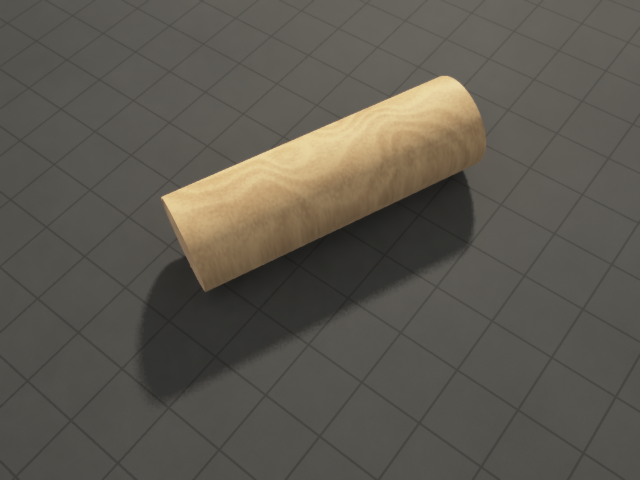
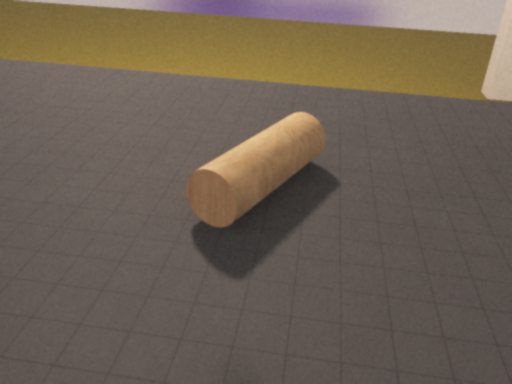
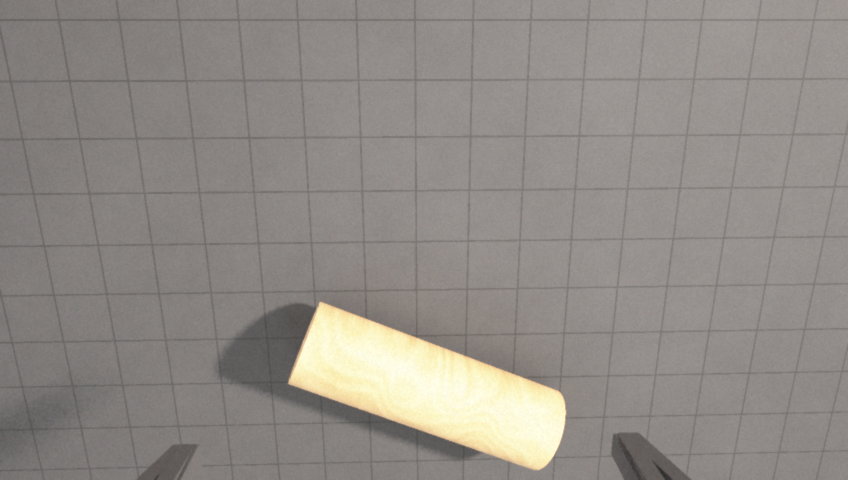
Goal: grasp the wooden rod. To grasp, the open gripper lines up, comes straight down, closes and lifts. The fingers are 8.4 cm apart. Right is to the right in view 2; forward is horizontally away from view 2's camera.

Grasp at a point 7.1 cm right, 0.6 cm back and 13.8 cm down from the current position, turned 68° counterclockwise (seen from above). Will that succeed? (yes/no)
yes
